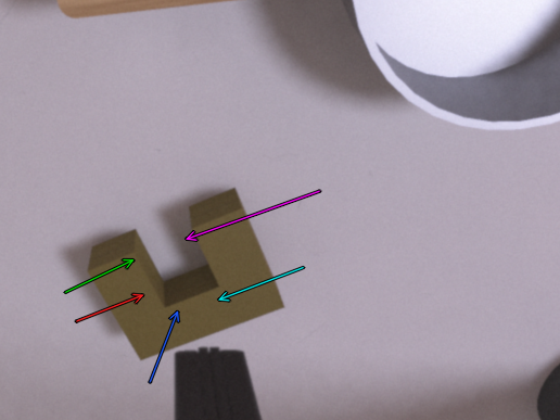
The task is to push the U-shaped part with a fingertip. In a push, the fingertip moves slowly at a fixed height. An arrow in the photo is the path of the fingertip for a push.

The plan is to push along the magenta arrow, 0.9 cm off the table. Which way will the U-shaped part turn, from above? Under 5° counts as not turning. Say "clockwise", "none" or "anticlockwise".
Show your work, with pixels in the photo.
The push goes from [319, 191] to [186, 238].
In the photo, it goes mostly left.
The center of mass is at [189, 281]. Projected to the push's height, it's at [188, 277].
The push's line passes above the center of mass.
Pushing left, above the center of mass, turns it counterclockwise.
Answer: anticlockwise
